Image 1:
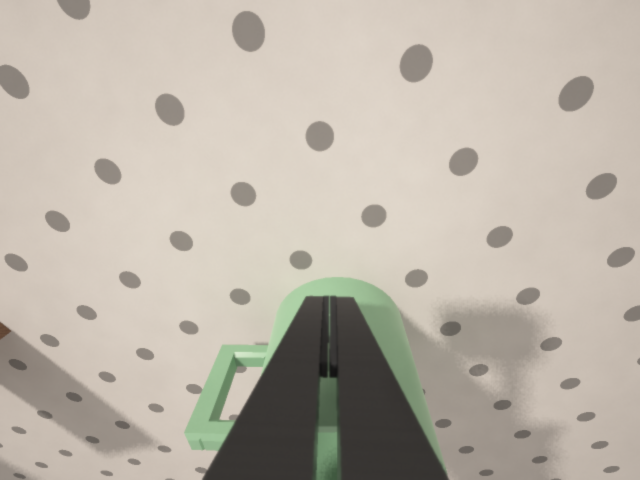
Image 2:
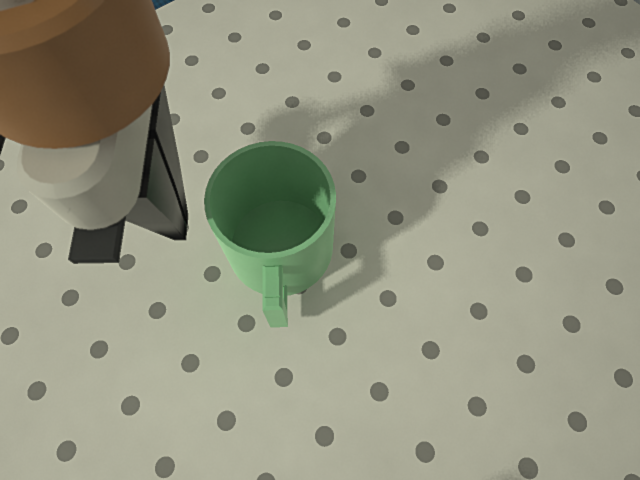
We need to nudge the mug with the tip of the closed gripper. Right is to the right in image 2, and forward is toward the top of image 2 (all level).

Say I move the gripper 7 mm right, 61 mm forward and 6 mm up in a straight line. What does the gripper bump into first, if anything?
Nothing
